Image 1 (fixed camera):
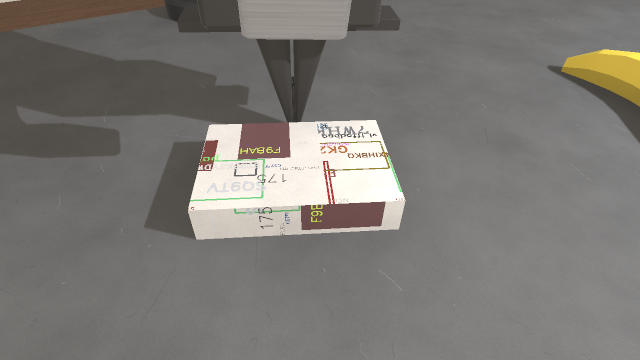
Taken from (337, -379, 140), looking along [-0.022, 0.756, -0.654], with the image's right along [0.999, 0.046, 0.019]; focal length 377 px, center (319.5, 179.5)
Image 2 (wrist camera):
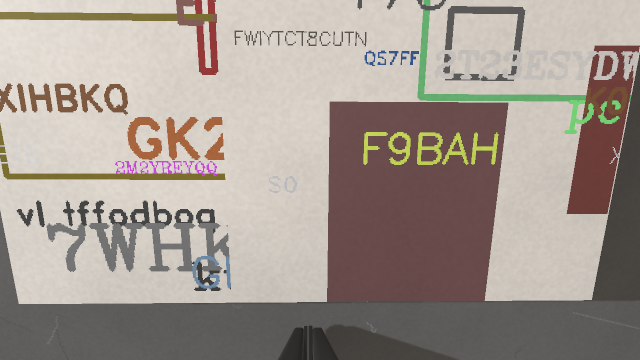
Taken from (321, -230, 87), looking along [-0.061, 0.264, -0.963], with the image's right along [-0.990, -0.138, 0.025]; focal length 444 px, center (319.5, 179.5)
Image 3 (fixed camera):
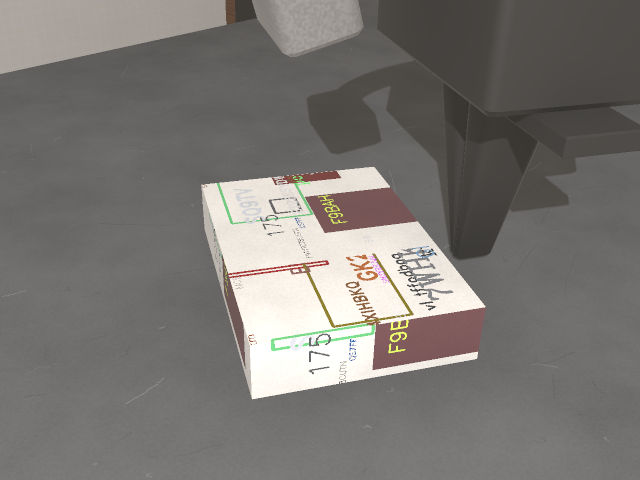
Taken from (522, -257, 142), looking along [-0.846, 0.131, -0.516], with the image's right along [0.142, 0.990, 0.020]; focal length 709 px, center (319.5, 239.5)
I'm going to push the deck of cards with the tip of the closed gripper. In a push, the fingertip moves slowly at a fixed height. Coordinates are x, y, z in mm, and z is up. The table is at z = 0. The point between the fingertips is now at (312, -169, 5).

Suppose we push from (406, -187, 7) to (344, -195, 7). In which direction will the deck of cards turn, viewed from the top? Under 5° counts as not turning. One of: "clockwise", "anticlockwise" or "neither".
anticlockwise
